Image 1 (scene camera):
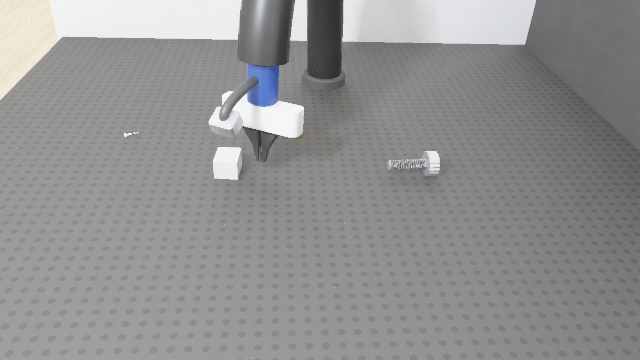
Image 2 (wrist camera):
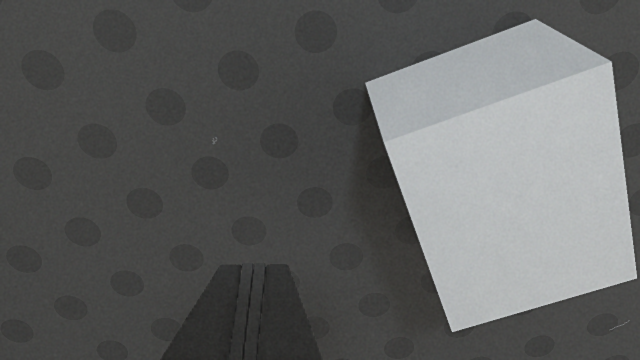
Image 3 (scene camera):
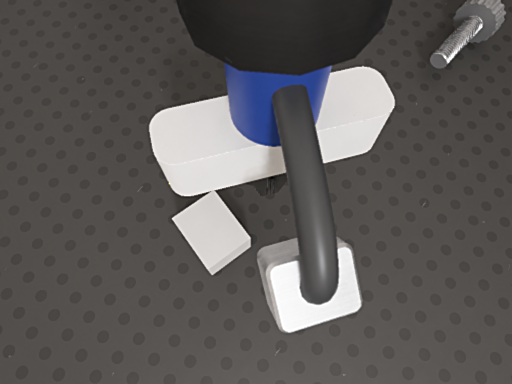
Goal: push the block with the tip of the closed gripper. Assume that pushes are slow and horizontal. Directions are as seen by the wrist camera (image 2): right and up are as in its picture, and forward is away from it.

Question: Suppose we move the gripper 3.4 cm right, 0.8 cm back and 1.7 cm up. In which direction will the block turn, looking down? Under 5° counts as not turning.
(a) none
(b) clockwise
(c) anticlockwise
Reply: b

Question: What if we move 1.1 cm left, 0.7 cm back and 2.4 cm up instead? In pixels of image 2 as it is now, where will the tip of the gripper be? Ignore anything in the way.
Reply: (192, 150)

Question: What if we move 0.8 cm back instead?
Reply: (249, 282)

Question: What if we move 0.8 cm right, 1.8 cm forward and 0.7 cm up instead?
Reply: (300, 232)
